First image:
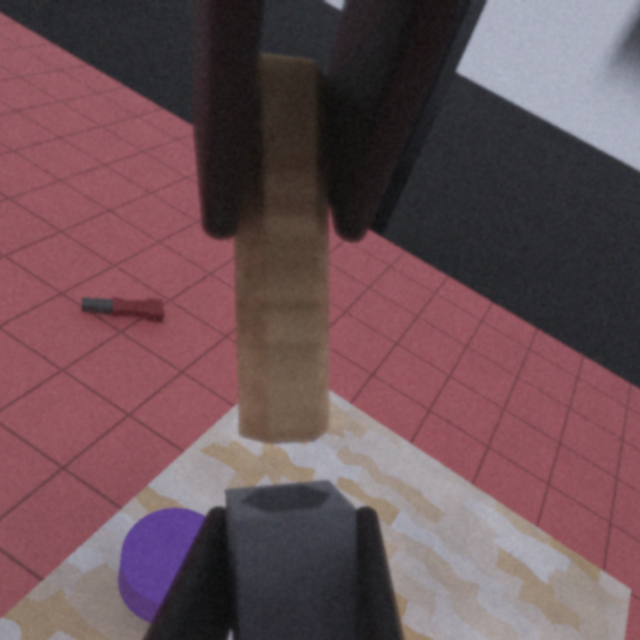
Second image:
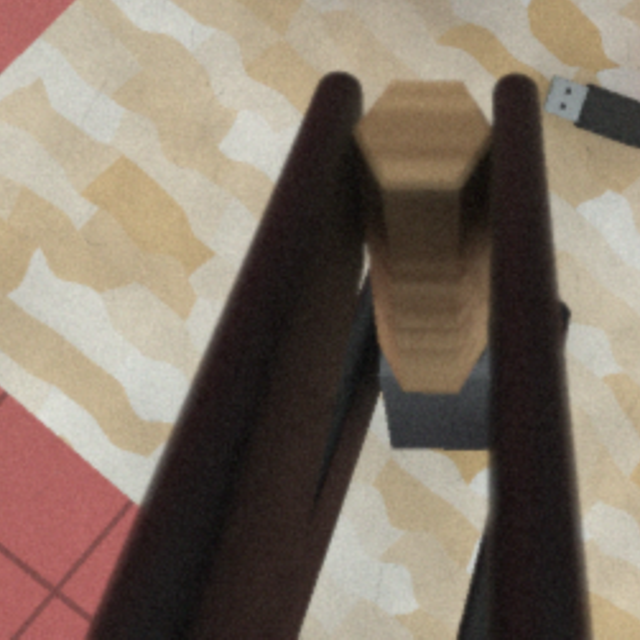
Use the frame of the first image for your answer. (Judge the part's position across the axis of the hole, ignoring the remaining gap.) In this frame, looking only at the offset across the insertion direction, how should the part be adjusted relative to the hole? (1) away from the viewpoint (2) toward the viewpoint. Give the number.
1

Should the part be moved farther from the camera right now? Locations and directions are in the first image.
Yes

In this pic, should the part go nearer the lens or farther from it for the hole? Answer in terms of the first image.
Farther
